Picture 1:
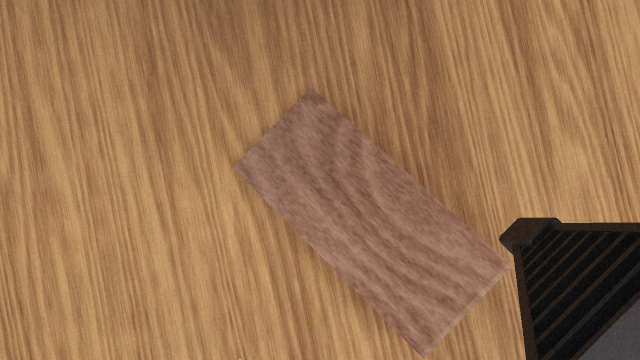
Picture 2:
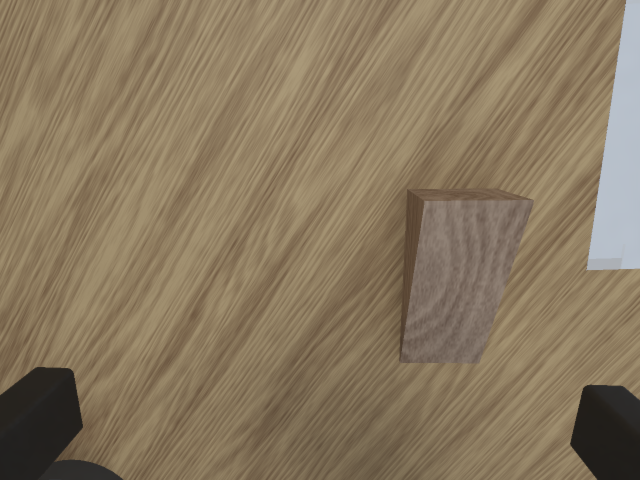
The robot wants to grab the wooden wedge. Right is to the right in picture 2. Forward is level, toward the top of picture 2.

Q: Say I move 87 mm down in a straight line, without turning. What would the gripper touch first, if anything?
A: Nothing
